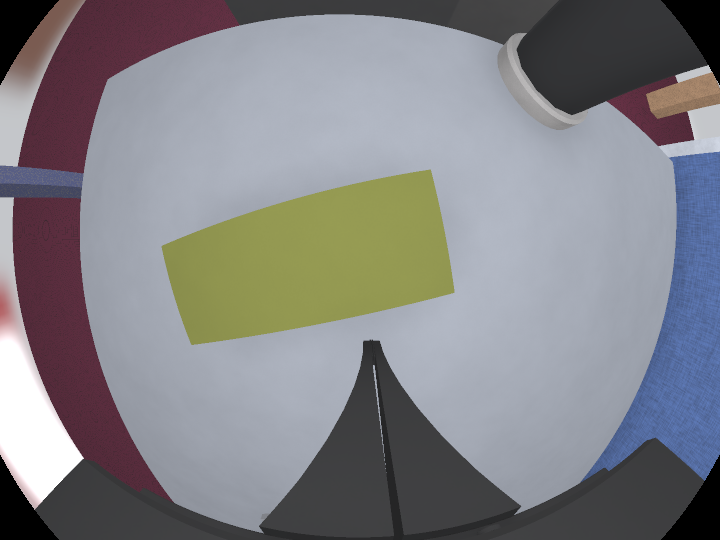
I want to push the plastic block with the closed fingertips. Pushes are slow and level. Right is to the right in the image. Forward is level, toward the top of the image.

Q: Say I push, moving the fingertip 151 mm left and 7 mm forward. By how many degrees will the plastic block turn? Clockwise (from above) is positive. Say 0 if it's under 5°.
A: 0
